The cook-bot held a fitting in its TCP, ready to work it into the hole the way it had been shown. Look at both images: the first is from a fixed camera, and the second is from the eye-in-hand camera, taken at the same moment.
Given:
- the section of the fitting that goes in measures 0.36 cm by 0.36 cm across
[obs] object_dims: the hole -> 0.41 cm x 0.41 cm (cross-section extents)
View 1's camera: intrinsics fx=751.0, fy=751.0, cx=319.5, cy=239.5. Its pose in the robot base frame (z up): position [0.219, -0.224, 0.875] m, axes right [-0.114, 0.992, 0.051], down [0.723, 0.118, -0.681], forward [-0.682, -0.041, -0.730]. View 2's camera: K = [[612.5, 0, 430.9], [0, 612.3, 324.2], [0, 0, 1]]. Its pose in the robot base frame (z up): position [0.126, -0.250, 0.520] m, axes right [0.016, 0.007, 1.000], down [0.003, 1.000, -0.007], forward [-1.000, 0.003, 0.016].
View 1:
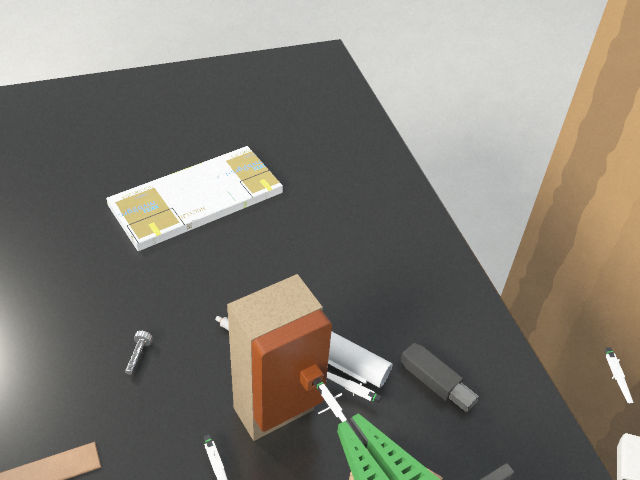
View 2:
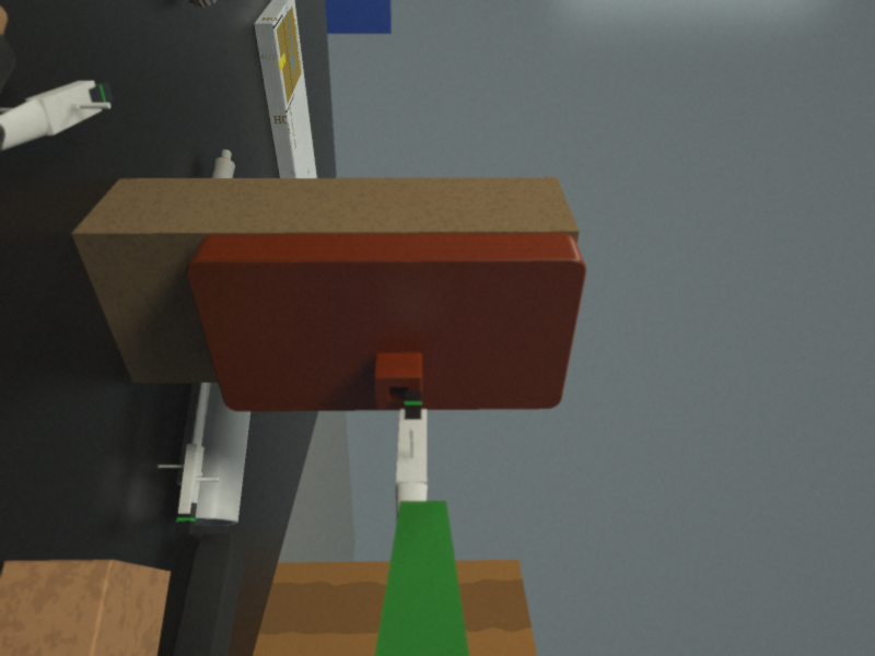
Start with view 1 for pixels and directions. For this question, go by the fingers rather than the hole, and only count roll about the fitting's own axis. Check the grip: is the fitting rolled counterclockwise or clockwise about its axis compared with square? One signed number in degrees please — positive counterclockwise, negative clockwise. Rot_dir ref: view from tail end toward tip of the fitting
0

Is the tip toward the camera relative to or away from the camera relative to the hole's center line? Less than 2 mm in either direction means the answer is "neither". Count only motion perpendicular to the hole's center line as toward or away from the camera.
toward

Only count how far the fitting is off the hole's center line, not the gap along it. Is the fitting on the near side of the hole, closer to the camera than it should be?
Yes

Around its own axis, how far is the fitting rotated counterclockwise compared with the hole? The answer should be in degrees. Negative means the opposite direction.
0

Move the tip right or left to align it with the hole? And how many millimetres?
1 mm left

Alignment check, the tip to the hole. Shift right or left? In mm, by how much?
1 mm left
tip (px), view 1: (316, 380)
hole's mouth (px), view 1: (315, 382)
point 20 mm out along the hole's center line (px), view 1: (334, 410)
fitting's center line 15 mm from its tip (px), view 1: (330, 401)
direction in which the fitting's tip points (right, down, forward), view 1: [-0.53, -0.65, 0.55]
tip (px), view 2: (413, 396)
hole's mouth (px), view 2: (398, 394)
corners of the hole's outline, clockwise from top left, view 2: (388, 387), (407, 387), (407, 400), (389, 400)
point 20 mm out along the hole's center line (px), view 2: (395, 466)
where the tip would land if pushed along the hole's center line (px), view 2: (413, 394)
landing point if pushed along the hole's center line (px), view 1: (315, 379)

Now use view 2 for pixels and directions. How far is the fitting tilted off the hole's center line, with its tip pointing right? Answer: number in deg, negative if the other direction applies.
1
